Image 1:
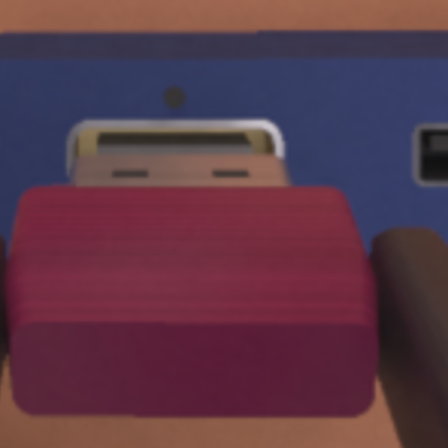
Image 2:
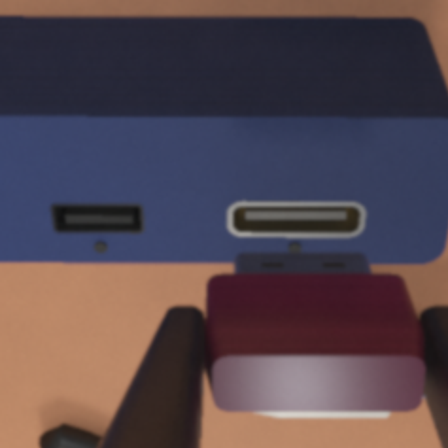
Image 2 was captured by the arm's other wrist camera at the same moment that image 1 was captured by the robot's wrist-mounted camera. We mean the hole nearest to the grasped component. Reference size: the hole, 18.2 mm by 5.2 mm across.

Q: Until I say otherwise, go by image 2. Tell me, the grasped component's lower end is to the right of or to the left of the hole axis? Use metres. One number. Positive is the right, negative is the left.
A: 0.0000
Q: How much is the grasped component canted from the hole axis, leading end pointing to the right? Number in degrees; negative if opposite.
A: -2
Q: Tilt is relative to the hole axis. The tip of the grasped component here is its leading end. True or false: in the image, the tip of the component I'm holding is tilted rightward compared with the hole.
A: False
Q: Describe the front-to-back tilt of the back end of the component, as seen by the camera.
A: Leaning toward the camera
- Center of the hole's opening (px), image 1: [174, 155]
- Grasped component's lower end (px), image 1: [178, 180]
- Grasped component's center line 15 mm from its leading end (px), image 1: [186, 282]
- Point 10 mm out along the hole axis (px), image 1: [179, 180]
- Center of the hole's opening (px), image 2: [296, 219]
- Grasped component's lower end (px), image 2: [300, 267]
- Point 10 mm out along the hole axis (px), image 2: [300, 270]
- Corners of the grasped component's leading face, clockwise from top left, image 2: [233, 251], [368, 251], [366, 284], [233, 284]
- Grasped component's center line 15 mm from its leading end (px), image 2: [310, 332]
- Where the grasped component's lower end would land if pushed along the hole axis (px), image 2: [296, 219]
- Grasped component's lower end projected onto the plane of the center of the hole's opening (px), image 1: [174, 156]
